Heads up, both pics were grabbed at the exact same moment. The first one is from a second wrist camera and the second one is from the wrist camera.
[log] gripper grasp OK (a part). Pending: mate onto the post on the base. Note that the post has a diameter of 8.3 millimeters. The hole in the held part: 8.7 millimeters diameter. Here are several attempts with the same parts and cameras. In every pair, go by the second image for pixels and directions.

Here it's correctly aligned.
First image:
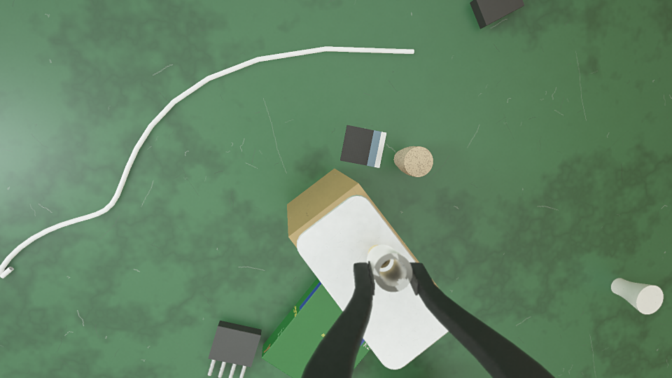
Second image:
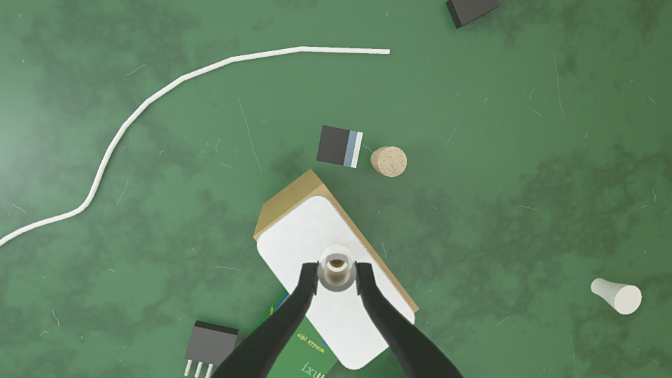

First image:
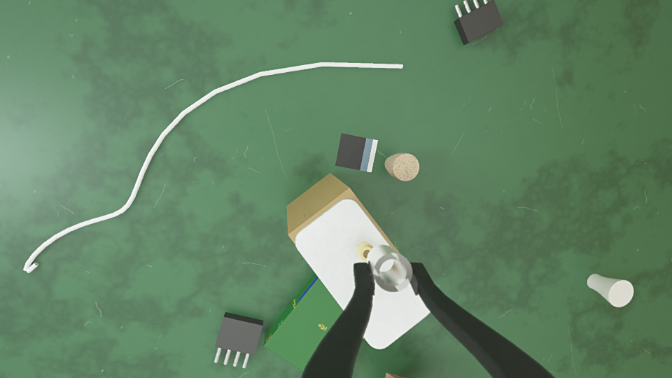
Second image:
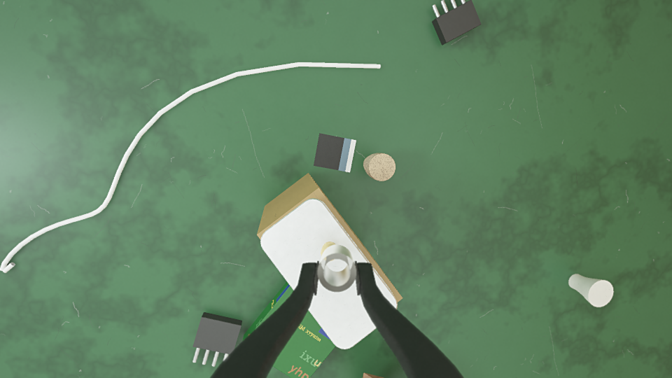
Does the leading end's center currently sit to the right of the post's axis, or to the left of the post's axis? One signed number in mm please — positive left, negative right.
-3.7
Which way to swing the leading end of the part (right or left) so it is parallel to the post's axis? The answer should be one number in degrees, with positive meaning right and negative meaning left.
0
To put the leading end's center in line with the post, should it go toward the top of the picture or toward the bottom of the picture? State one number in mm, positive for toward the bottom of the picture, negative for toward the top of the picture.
1.0
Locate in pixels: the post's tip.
(329, 254)
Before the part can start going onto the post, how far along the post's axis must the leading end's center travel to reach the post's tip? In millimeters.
Hard to tell at this size: probably 13 to 31 mm. A closer look would settle it.

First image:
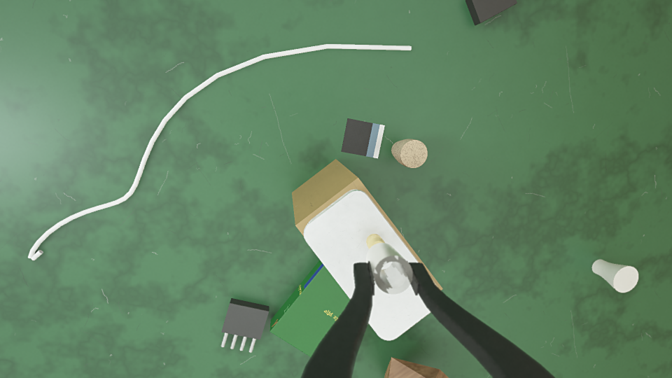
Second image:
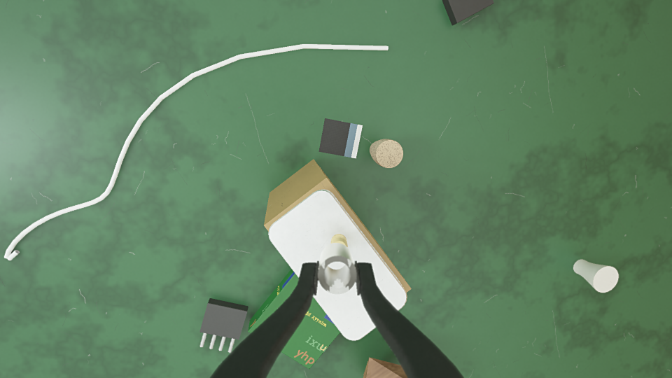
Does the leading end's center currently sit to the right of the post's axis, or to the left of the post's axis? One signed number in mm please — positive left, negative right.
1.3
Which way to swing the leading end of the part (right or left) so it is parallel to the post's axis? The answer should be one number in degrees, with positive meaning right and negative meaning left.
1
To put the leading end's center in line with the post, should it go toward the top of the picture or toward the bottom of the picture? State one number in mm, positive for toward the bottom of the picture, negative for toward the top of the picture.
0.0
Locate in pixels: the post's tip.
(339, 247)
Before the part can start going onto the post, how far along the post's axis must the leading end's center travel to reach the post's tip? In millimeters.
24.6 mm

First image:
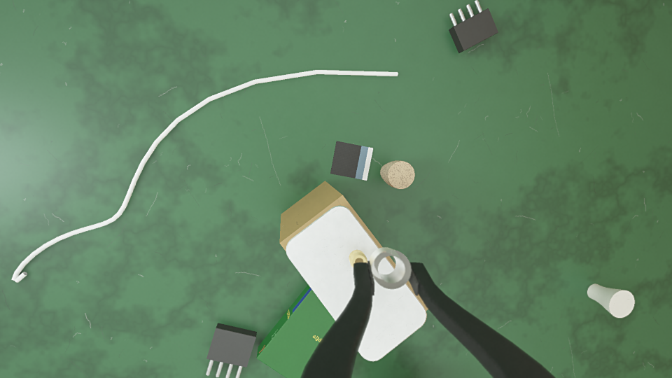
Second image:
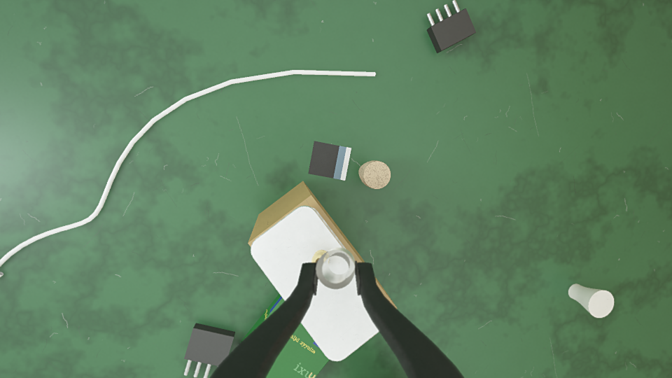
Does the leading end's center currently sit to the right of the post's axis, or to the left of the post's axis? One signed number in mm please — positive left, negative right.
-8.7
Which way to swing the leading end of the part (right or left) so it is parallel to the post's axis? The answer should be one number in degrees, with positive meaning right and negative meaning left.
-3
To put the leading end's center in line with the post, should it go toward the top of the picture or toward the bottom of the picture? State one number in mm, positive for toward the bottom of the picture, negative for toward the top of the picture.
2.5
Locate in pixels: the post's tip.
(319, 262)
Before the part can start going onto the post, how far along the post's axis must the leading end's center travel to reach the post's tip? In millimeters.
Hard to tell at this size: probably 9 to 27 mm. A closer look would settle it.

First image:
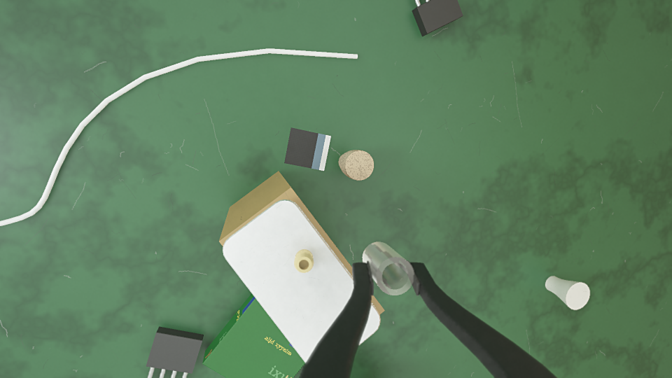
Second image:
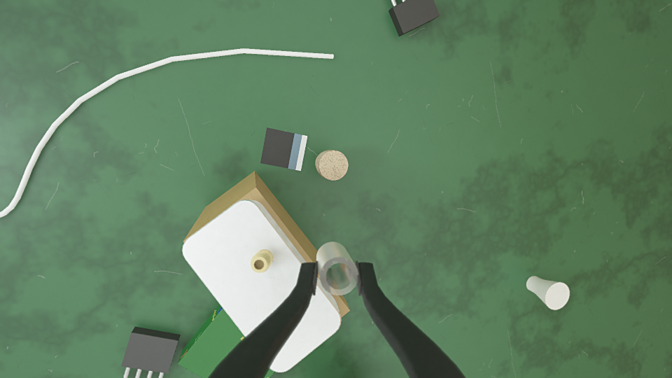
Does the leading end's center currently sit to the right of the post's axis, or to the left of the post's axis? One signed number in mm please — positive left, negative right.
-29.2
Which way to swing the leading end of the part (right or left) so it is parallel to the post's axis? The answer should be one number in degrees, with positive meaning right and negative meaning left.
1
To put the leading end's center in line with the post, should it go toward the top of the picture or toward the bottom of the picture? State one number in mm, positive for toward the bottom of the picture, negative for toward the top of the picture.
3.4
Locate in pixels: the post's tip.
(259, 264)
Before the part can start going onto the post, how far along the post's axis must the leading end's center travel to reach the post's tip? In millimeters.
5.7 mm

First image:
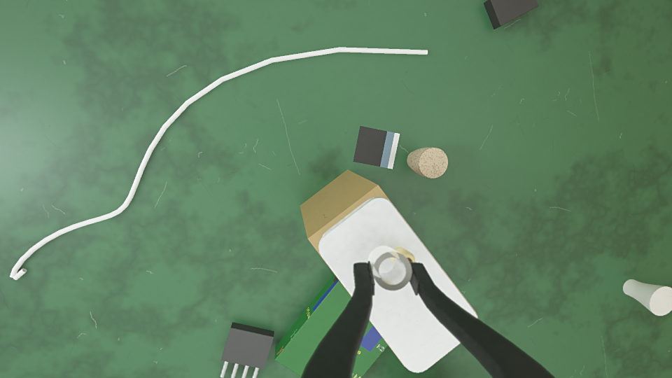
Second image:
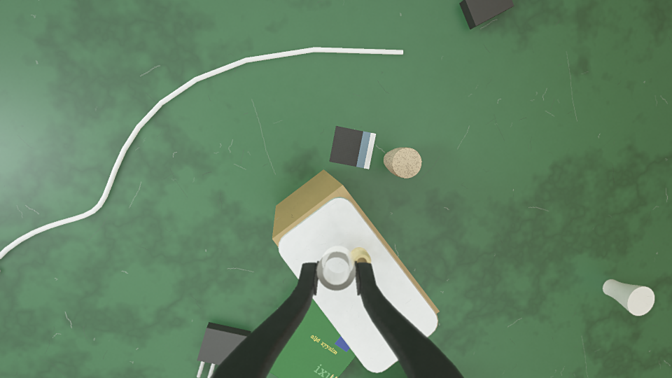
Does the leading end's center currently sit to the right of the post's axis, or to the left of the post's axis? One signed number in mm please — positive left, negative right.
9.6
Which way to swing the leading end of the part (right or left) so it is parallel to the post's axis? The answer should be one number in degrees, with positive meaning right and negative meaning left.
-1
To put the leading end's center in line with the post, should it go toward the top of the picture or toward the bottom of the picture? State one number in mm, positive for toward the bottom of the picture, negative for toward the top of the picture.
0.4
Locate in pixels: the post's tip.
(361, 262)
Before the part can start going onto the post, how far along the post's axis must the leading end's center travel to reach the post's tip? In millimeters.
0.8 mm
